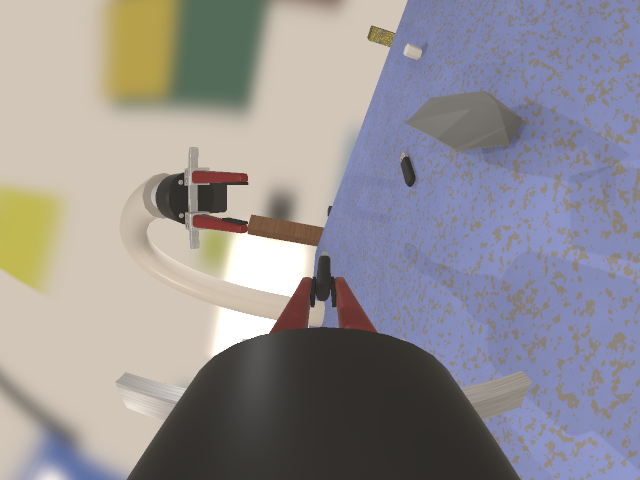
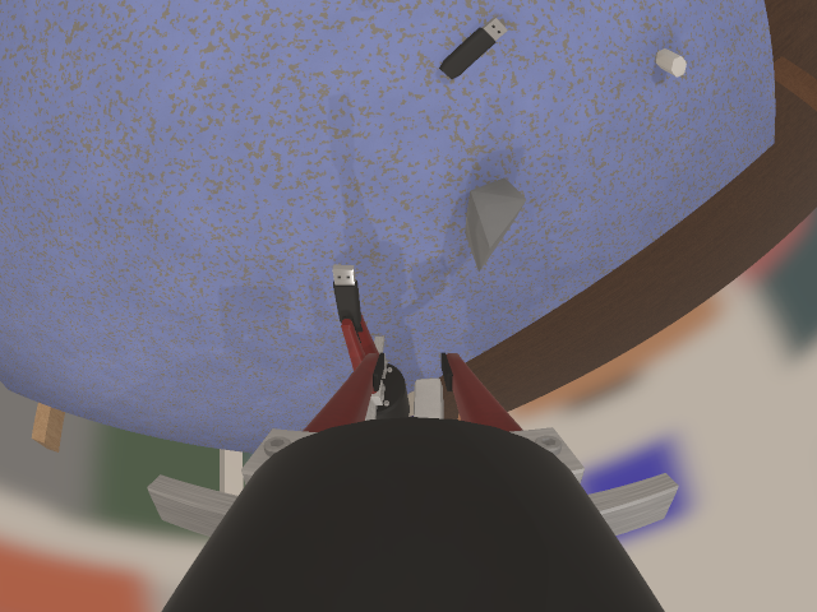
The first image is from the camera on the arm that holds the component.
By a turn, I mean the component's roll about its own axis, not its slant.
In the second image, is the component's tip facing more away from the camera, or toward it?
Toward
